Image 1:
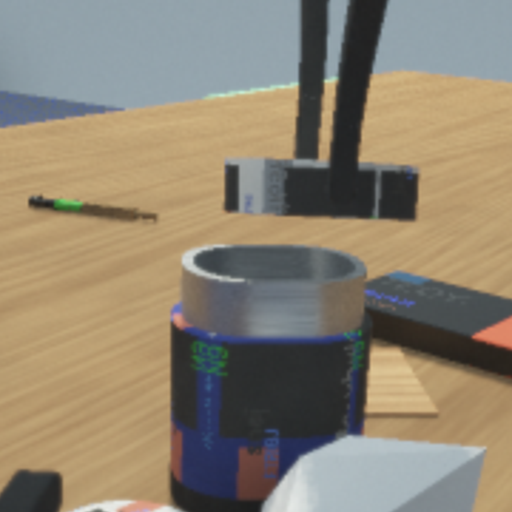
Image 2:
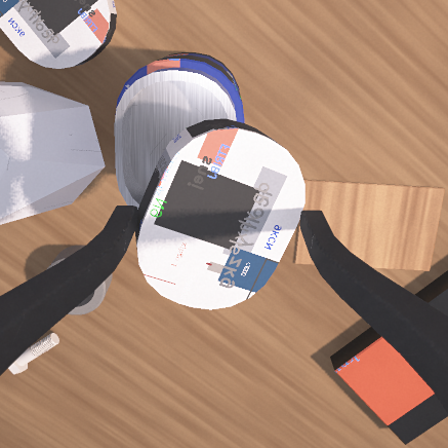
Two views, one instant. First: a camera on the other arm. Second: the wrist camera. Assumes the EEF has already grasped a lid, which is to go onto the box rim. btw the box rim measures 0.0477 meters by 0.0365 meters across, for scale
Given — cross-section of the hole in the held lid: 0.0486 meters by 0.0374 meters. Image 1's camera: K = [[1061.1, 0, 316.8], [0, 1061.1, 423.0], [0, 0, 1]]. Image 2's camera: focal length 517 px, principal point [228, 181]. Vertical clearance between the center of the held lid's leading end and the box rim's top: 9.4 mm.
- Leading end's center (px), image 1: [320, 216]
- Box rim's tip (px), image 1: [274, 262]
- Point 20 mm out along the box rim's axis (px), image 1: [277, 184]
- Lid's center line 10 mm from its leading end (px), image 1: [322, 178]
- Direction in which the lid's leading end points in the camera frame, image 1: [-0.05, 0.98, 0.20]
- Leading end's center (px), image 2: [213, 205]
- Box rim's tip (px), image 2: [175, 151]
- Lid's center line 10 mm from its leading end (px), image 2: [220, 218]
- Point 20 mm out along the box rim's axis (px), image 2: [169, 168]
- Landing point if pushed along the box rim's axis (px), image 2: [213, 196]
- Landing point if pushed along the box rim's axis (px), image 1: [318, 251]
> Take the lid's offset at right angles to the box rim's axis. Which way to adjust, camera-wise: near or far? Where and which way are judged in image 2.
Near.
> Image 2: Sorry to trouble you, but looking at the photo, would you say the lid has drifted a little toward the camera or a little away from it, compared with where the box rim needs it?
away
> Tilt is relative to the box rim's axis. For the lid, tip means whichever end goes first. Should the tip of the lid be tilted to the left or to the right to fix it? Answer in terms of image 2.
The tip should be tilted to the right.
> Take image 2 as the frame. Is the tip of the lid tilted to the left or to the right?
The tip is tilted to the left.
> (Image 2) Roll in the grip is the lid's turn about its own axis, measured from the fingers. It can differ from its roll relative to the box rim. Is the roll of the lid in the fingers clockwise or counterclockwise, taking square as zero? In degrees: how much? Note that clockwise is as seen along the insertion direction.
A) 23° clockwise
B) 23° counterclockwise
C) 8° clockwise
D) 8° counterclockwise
A
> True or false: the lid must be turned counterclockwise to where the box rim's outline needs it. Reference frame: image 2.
True
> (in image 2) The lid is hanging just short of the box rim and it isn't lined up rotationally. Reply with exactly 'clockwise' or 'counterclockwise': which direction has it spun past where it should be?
clockwise
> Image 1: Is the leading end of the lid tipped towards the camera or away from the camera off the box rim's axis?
Towards
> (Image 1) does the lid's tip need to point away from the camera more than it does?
yes
